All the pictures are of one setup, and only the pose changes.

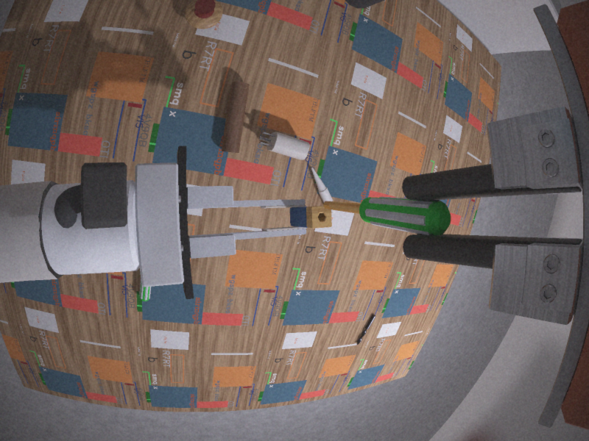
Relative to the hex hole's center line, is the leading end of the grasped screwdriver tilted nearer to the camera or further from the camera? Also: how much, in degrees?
Further, 4°
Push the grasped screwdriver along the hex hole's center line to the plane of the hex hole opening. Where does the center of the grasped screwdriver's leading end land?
(321, 205)

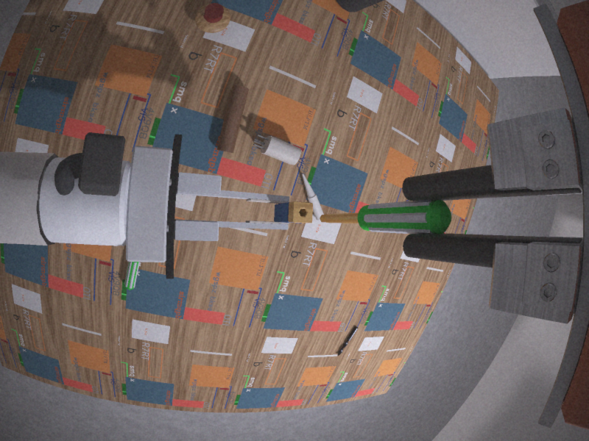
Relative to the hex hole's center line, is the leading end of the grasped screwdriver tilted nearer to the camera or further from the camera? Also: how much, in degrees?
Further, 3°
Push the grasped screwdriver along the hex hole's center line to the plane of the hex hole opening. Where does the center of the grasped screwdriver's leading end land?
(308, 218)

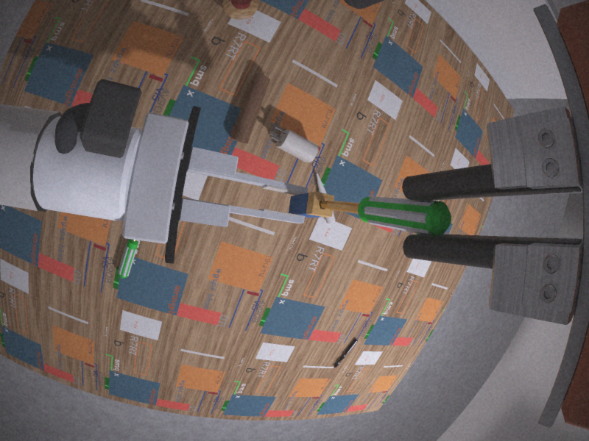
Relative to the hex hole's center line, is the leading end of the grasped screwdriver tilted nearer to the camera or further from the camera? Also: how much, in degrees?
Further, 4°
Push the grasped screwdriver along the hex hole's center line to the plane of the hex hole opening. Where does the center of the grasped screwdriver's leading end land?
(323, 204)

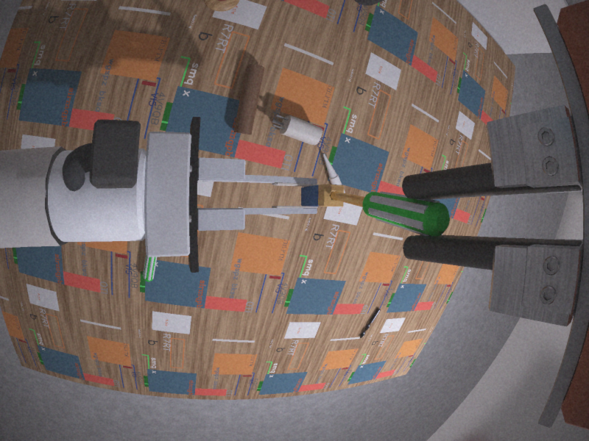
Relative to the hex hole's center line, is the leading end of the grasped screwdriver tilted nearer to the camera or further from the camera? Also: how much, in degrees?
Further, 6°
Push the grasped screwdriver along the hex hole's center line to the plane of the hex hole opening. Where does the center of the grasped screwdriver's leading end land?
(332, 195)

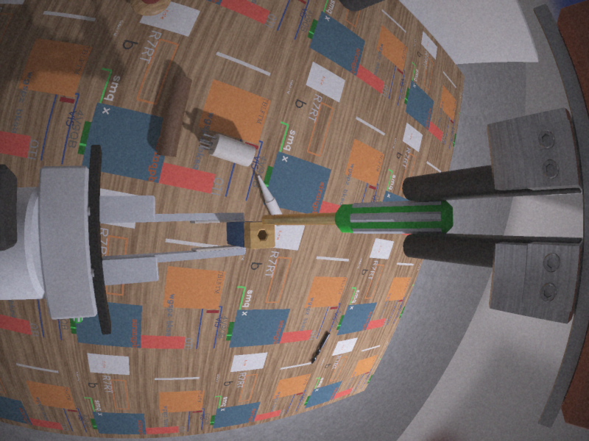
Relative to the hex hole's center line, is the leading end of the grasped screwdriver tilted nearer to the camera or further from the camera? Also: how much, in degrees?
Nearer, 20°
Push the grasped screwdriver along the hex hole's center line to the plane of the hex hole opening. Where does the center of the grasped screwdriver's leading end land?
(263, 220)

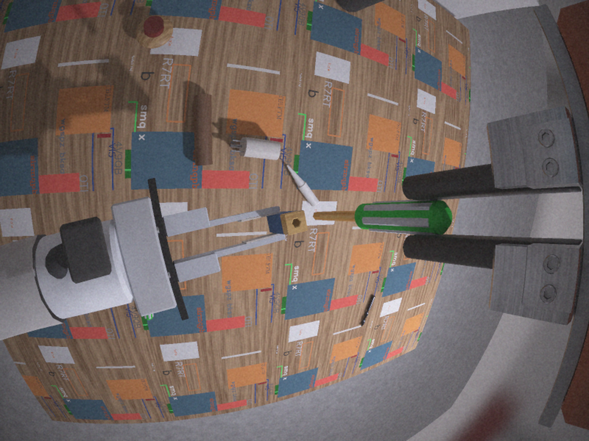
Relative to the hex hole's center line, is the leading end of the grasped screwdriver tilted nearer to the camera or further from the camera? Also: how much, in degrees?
0°
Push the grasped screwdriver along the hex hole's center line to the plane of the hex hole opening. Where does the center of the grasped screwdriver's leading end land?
(302, 215)

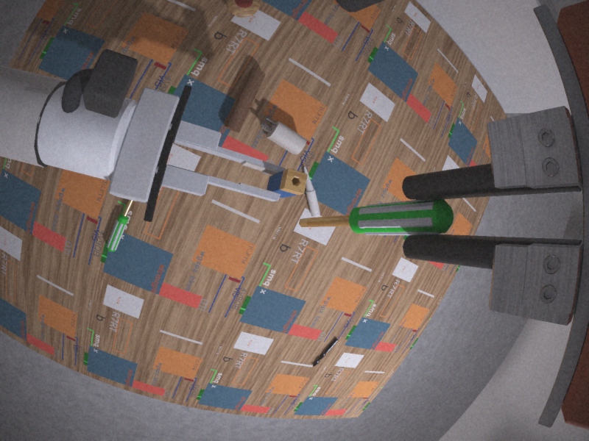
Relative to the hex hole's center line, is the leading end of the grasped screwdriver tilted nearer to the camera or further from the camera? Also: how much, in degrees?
Nearer, 8°
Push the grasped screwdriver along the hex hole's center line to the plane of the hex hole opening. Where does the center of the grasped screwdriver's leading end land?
(290, 222)

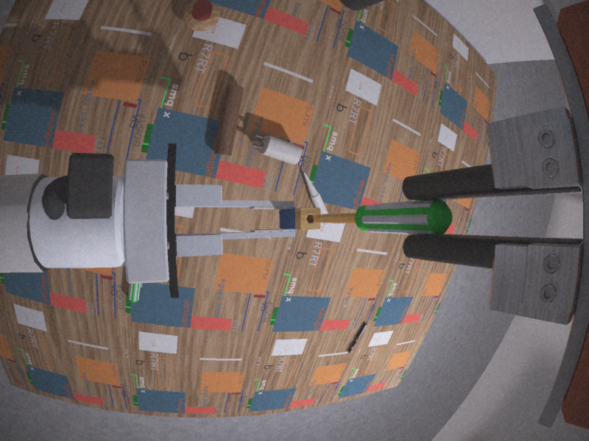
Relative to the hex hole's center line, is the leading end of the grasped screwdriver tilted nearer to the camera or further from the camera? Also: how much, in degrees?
0°
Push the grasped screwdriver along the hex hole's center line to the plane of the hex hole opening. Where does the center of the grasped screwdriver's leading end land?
(310, 218)
